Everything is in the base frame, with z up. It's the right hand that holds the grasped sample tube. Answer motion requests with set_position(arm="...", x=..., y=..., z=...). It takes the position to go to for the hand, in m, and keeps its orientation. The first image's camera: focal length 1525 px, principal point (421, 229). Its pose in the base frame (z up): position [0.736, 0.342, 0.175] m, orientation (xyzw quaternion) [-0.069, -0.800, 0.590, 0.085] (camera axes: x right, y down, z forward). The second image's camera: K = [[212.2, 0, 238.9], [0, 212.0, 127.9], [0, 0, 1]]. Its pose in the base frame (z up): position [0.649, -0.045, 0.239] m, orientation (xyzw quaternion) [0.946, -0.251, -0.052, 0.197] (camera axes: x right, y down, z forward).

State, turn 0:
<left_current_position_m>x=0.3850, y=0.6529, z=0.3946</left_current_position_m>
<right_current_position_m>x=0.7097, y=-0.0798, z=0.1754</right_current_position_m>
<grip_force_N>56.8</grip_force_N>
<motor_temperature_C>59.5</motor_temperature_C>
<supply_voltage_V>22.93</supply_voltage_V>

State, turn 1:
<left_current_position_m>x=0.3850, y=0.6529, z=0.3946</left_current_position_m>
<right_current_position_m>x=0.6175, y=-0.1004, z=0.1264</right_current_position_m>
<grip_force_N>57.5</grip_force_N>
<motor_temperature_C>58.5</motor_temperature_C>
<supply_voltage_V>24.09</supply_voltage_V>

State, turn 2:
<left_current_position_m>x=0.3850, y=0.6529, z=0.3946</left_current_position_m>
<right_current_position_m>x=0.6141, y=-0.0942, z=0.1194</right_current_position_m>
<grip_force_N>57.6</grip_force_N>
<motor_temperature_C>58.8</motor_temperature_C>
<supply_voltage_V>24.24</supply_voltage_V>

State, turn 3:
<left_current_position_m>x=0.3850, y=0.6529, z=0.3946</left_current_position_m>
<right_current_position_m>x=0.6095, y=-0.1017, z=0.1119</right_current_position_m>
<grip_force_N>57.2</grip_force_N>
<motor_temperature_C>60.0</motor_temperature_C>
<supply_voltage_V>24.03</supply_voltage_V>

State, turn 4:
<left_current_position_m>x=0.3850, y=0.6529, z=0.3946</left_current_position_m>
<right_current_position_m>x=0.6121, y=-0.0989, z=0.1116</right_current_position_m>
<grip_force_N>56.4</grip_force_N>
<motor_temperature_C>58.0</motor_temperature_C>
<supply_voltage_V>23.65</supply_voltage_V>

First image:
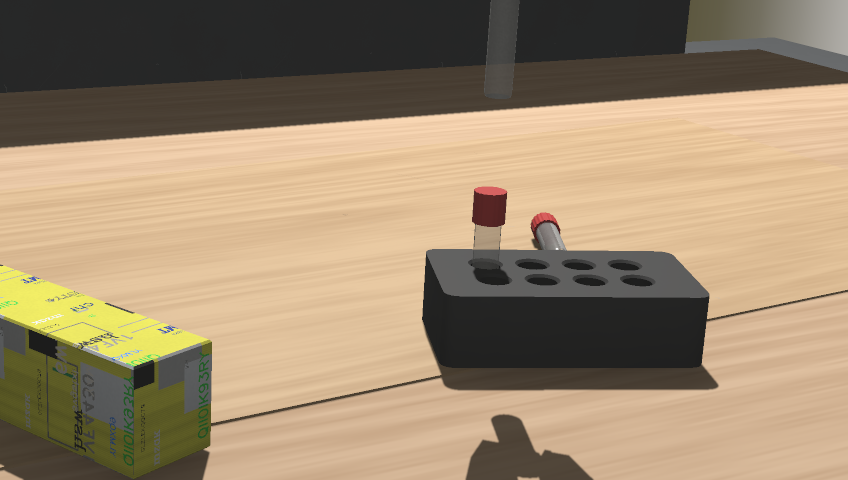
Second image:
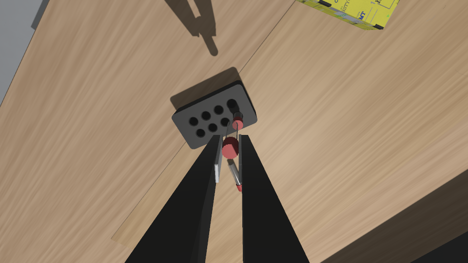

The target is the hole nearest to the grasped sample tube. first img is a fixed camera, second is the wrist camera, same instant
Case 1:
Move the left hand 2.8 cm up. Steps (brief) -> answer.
Now at x=0.3850, y=0.6529, z=0.3946
Move by x=0.0000, y=0.0000, z=0.0280
x: 0.3850 + 0.0000 = 0.3850
y: 0.6529 + 0.0000 = 0.6529
z: 0.3946 + 0.0280 = 0.4226
Answer: set_position(arm="left", x=0.3850, y=0.6529, z=0.4226)
